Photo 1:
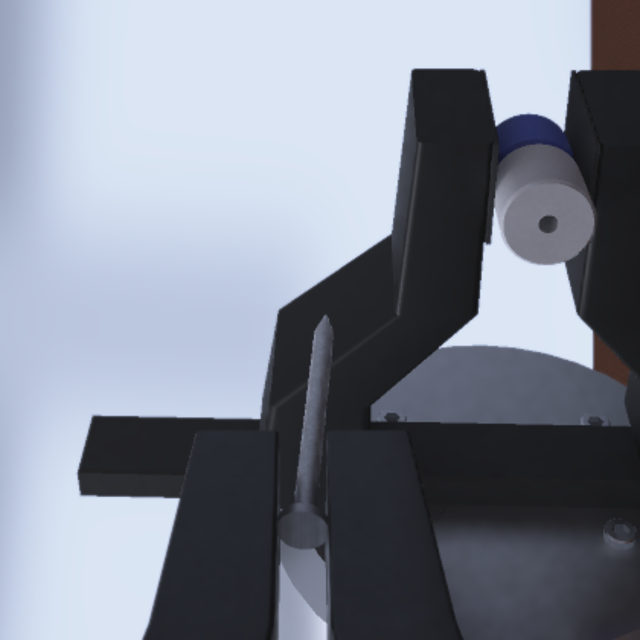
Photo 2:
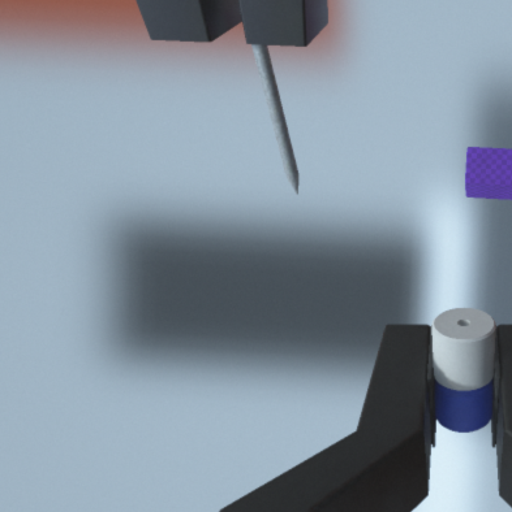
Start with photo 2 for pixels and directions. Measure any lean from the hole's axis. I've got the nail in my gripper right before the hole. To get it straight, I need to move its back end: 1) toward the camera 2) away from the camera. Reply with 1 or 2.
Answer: 2

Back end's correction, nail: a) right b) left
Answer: a

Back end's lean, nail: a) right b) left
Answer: b

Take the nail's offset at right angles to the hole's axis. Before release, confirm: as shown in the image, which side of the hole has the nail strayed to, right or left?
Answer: Left

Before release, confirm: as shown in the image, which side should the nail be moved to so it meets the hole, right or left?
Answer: Right

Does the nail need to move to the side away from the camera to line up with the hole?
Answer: No

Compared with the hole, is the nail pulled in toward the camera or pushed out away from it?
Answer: Pushed out

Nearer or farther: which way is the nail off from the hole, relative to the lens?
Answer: Farther
